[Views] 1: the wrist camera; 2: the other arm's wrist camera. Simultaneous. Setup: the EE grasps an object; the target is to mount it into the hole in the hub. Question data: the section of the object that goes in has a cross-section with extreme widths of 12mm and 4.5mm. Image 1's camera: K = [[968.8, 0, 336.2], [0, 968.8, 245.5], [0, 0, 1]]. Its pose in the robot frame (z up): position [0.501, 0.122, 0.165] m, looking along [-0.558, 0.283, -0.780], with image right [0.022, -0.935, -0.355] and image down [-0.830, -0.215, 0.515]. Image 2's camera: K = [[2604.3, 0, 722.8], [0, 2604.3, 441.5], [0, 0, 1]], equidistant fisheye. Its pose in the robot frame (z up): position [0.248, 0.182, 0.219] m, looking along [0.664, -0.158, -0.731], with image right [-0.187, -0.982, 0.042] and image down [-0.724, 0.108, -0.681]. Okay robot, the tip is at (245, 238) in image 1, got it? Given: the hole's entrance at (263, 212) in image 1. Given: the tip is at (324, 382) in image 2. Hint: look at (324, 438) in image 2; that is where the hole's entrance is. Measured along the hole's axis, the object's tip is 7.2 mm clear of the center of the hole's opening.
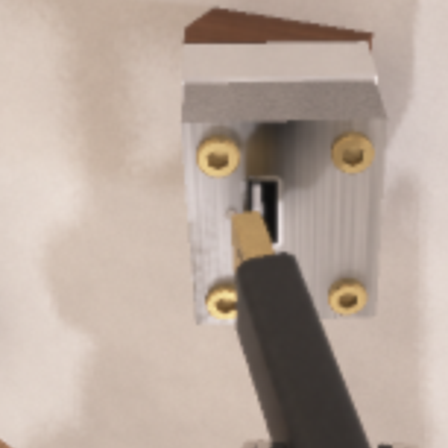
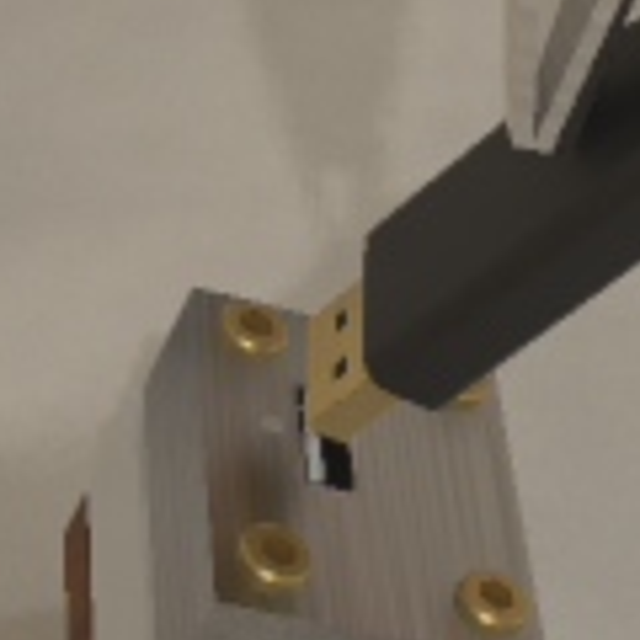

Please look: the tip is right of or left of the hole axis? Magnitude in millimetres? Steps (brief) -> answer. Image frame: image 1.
Tip at (245, 238), hole at (263, 212)
Gap along the axis ≈ 7.2 mm
Pushed straight in, it lands at (244, 214)
Its miss has a component of 18.5 px left
Scale that way ≈ 6.05 px/mm
Offset = 18.5 / 6.05 = 3.1 mm
Final answer: left, 3.1 mm
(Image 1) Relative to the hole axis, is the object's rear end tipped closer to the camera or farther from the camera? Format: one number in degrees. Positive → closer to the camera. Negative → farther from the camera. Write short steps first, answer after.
Tip at (245, 238)
30 mm back along its center line: (297, 386)
If it were straight, that would be at (249, 362)
The difference has a component of 33.8 px farther from the camera
At about 5.52 px/mm, that's 33.8 / 5.52 = 6.1 mm
Its rear end leans asin(6.1 / 30) = 12° that way, so its tip points closer to the camera
Final answer: -12
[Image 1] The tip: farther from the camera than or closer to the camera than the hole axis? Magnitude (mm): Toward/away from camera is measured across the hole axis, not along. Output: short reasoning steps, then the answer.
Image 1: tip at (245, 238), hole at (263, 212)
Image 2: tip at (324, 382), hole at (324, 438)
Let g be the gap along the axis, d the offset away from image 1's camera, and s the offset to the right in image 1
s ≈ -3.1 mm
In image 1 it looks 4.0 mm out along the axis: 0.53 g + 0.85 d + 0.02 s = 4.0
In image 2 it looks 4.5 mm out along the axis: 0.76 g - 0.58 d + 0.29 s = 4.5
Solving: g = 7.3 mm, d = 0.2 mm
Final answer: farther, 0.2 mm
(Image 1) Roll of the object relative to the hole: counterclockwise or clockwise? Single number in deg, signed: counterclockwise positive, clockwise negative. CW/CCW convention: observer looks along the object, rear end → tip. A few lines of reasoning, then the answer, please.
Across its tip, its midline runs from (231, 241) to (259, 236)
Matched to the hole, that would run from (231, 241) to (259, 236)
So it's rolled about 0°
Final answer: 0
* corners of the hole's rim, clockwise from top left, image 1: (246, 180), (277, 179), (278, 243), (248, 244)
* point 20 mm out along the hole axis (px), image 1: (267, 284)
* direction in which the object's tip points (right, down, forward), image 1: [-0.30, -0.69, 0.66]
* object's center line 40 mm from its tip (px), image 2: (608, 161)
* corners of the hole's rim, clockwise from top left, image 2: (295, 385), (343, 396), (355, 493), (305, 482)
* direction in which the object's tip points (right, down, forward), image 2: [-0.68, 0.44, 0.59]
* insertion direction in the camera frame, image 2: [-0.47, 0.66, 0.59]
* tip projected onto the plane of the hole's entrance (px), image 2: (295, 434)
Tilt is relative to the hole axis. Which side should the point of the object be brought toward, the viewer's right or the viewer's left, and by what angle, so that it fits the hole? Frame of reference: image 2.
The viewer's right, 16°
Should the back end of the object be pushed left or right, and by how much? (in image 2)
Left, 16°
